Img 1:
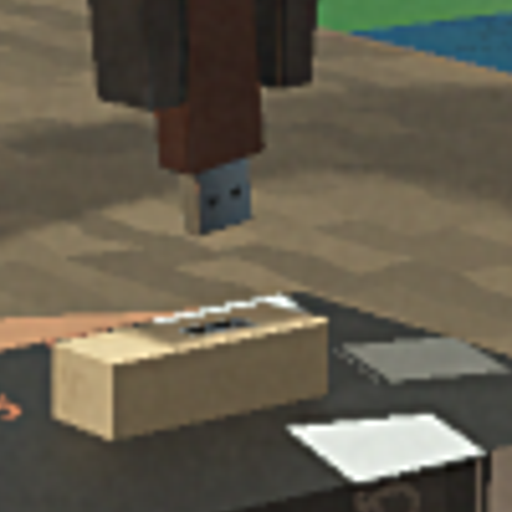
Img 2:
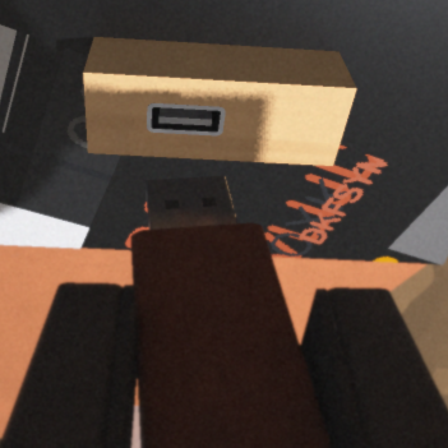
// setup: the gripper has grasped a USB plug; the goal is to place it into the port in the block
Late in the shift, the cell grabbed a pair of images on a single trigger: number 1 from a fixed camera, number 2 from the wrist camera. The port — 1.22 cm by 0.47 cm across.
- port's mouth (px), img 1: [218, 327]
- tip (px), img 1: [218, 226]
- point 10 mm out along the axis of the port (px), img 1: [218, 271]
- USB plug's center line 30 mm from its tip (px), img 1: [203, 59]
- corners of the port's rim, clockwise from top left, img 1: [181, 329], [237, 318], [254, 324], [198, 335]
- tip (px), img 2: [185, 187]
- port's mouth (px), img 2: [185, 119]
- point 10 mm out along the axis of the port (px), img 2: [185, 154]
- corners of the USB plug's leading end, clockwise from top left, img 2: [145, 179], [225, 174], [223, 196], [146, 201]
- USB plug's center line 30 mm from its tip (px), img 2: [218, 375]
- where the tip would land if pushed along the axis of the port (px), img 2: [185, 119]
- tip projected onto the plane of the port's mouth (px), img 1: [218, 327]

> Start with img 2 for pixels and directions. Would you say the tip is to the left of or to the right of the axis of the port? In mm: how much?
0.0 mm

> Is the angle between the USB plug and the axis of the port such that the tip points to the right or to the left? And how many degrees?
left, 7°

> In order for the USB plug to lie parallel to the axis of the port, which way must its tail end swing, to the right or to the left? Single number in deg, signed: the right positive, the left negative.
-7

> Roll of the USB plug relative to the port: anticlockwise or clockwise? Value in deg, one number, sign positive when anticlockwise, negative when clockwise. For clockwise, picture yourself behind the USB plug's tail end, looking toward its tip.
2

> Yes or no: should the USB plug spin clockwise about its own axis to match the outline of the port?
yes

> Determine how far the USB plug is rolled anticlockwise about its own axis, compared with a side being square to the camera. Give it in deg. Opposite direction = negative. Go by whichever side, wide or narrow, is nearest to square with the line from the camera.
-9
